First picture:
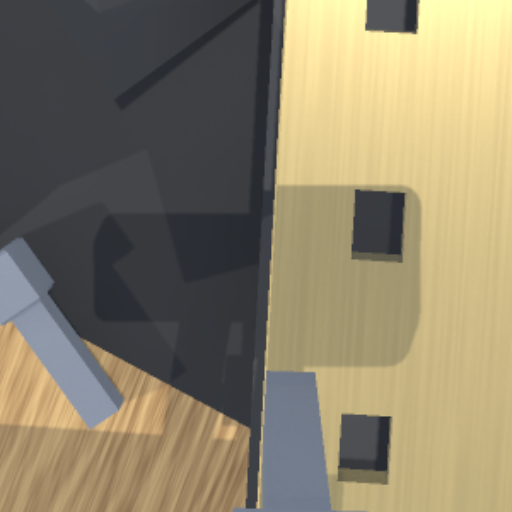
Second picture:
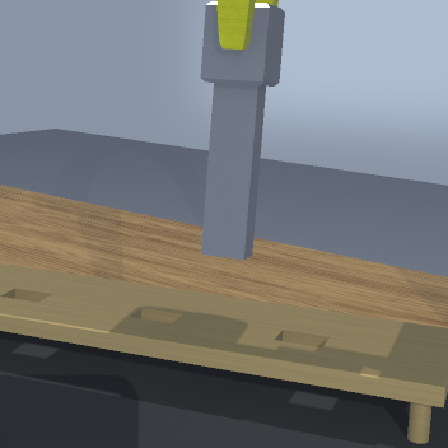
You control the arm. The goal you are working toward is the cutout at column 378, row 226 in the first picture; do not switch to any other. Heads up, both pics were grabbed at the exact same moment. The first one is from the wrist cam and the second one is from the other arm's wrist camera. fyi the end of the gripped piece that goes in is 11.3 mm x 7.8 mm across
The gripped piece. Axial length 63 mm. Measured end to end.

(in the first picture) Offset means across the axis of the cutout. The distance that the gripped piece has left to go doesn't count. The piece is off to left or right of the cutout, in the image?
Left
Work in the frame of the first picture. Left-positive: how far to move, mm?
-15 mm
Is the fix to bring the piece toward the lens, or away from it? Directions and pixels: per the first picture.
Toward the lens, 23 mm.
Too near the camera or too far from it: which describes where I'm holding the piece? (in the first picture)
Too far from it.
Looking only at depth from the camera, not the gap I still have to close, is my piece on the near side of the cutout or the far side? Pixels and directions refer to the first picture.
It's on the far side.
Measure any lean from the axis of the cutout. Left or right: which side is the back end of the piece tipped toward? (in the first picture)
Right
